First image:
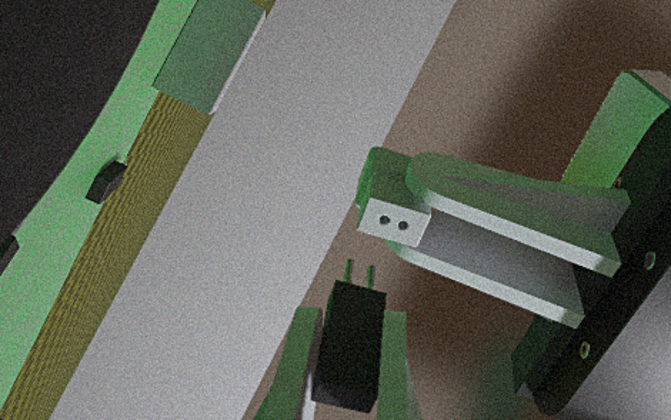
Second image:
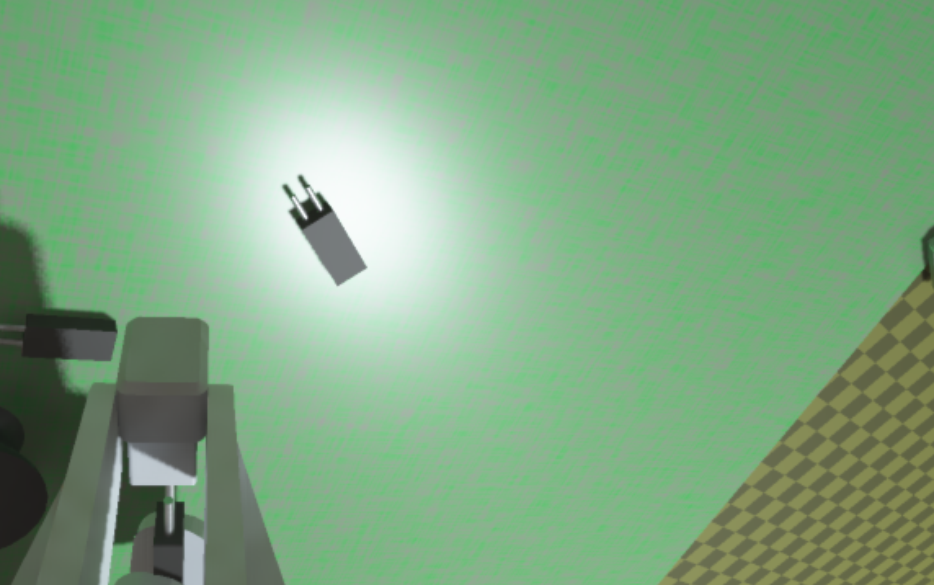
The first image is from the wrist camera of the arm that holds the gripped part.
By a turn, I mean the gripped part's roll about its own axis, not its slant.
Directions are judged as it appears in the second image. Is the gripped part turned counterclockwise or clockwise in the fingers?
Counterclockwise

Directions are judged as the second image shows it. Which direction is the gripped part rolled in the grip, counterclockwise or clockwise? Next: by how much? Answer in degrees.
15° counterclockwise

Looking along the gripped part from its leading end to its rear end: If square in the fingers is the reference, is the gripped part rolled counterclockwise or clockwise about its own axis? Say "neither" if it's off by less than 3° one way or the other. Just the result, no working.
Counterclockwise

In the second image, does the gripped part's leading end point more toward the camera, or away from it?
Toward

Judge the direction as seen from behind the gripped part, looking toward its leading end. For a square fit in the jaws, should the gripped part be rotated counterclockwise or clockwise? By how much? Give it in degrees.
15° counterclockwise
